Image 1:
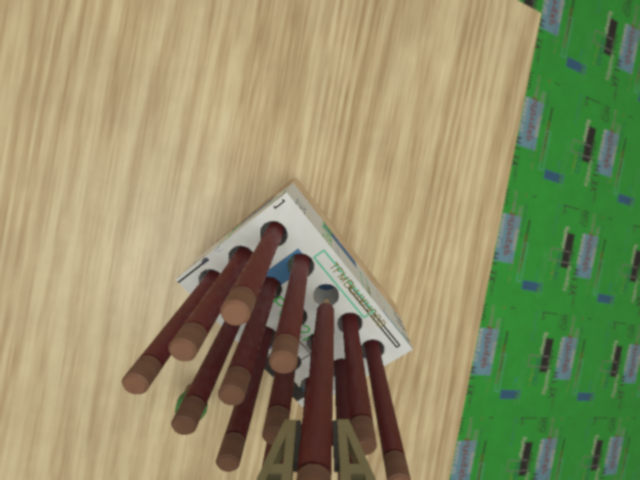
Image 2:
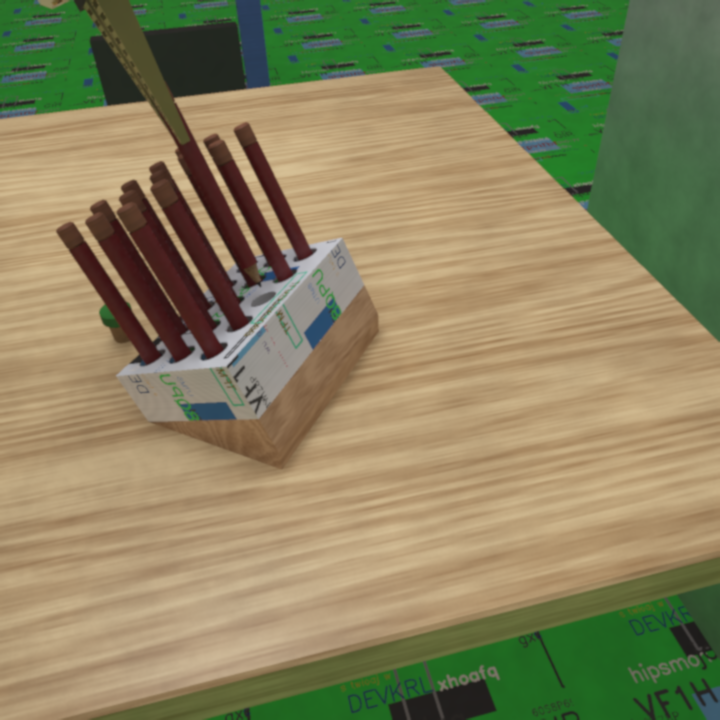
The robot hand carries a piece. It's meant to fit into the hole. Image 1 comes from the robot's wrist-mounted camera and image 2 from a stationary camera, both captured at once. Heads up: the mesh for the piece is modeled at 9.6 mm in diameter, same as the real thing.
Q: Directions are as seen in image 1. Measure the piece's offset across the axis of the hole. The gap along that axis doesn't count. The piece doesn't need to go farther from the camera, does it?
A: Yes, it does.
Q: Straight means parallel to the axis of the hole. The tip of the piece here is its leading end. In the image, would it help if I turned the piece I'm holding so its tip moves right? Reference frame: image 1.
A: No
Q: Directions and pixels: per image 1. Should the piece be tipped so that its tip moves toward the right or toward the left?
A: Its tip should move toward the left.
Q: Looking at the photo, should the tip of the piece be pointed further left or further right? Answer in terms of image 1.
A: It should be pointed further left.
